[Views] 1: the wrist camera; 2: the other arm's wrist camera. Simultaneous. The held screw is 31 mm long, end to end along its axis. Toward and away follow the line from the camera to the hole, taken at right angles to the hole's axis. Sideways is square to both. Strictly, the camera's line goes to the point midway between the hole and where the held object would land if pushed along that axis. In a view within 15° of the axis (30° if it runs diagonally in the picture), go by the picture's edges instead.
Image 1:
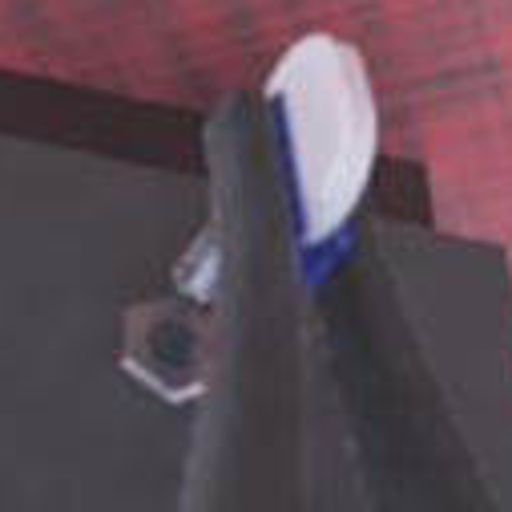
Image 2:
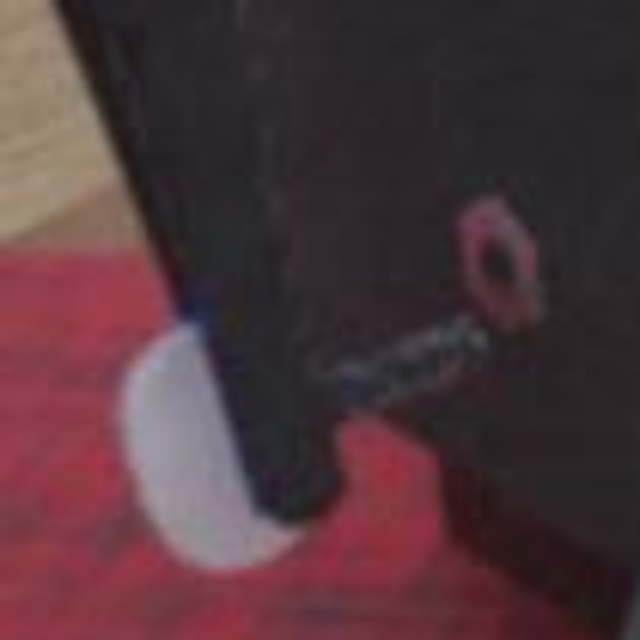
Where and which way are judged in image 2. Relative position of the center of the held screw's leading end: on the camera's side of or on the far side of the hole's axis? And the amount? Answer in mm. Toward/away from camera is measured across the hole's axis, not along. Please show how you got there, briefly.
Image 2: tip at [475, 341], hole at [497, 267]
Image 1: tip at [193, 282], hole at [174, 342]
Let g be the gap along the axis, d the offset away from image 2's camera, and s the offset downward in image 2
s ≈ 5.5 mm
In image 2 it looks 3.8 mm out along the axis: 0.88 g + 0.48 d - 0.01 s = 3.8
In image 1 it looks -1.9 mm across the axis (right is positive): 0.59 d - 0.81 s = -1.9
Solving: g = 2.0 mm, d = 4.3 mm
Final answer: 4.3 mm to the far side
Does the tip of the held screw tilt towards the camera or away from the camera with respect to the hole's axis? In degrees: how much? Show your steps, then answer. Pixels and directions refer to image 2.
If it were straight, the held screw would be seen about 62° from end-on
It's seen about 75° from end-on
Its back end leans 75 - 62 = 13° away from the camera, so its tip points towards the camera
Final answer: 13 degrees towards
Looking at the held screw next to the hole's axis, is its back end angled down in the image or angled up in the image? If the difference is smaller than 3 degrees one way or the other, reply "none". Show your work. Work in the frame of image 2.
Tip at [475, 341]
30 mm back along its center line: [152, 476]
If it were straight, that would be at [163, 449]
The difference has a component of 23.1 px down in the image
At about 12.18 px/mm, that's 23.1 / 12.18 = 1.9 mm
Its back end leans asin(1.9 / 30) = 4° that way, so its tip points up in the image
Final answer: down
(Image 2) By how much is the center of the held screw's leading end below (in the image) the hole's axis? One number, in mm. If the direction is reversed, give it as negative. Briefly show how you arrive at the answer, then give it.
Tip at [475, 341], hole at [497, 267]
Gap along the axis ≈ 2.0 mm
Pushed straight in, it lands at [495, 334]
Its miss has a component of 63.1 px down in the image
Scale that way ≈ 11.49 px/mm
Offset = 63.1 / 11.49 = 5.5 mm
Final answer: 5.5
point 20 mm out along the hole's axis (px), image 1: [241, 240]
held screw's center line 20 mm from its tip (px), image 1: [289, 160]
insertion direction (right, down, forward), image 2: [0.78, -0.26, 0.57]
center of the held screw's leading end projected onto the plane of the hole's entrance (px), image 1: [187, 291]
